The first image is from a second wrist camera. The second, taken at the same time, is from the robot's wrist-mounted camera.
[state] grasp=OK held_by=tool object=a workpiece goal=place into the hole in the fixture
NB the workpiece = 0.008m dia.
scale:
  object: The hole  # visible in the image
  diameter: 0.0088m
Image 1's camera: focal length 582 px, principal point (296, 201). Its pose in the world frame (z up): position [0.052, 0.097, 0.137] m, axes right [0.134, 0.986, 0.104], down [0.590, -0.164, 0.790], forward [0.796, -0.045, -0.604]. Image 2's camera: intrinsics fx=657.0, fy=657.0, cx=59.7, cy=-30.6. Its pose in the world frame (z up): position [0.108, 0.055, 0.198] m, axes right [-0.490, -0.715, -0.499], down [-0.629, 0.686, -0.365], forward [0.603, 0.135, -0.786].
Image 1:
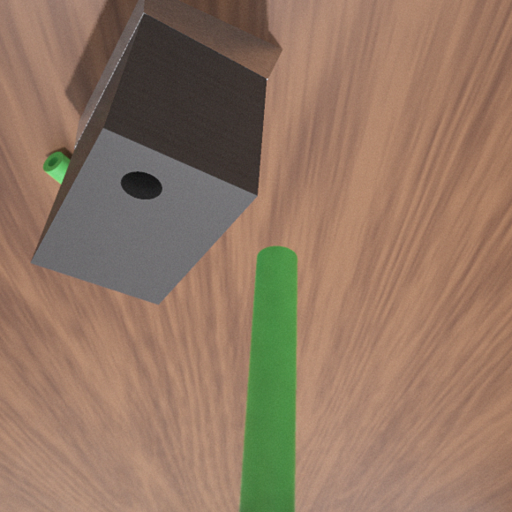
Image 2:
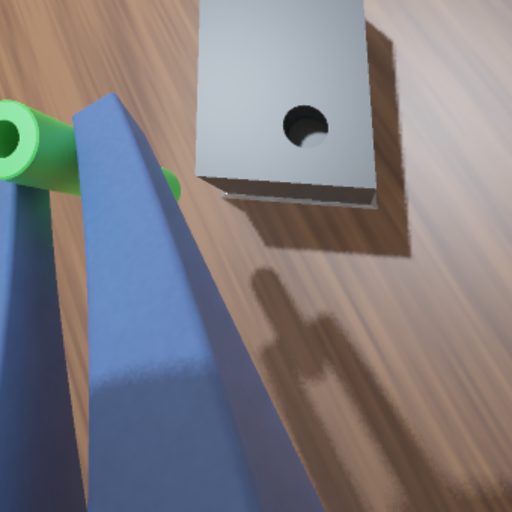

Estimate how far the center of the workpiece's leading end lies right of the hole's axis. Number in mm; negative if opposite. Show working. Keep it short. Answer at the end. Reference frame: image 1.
Leading end at (277, 258), hole at (141, 185)
Gap along the axis ≈ 18.6 mm
Pushed straight in, it lands at (280, 188)
Its miss has a component of 137.5 px right
Scale that way ≈ 4.7 px/mm
Offset = 137.5 / 4.7 = 29.3 mm
Answer: +29.3
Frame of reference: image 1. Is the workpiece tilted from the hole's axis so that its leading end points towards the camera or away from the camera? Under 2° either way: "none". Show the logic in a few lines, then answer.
Leading end at (277, 258)
30 mm back along its center line: (271, 410)
If it were straight, that would be at (270, 410)
The difference has a component of 1.0 px towards the camera
At about 2.68 px/mm, that's 1.0 / 2.68 = 0.4 mm
Its back end leans asin(0.4 / 30) = 1° that way, so its leading end points away from the camera
Answer: none
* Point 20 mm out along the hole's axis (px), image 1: (121, 261)
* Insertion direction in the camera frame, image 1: [0.01, -0.75, 0.67]
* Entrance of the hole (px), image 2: (305, 126)
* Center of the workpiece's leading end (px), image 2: (159, 189)
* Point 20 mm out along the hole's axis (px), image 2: (299, 107)
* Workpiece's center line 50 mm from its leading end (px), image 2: (61, 158)
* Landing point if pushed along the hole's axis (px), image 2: (181, 197)
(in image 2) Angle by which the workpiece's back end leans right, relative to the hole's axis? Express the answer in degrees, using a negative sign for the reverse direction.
0
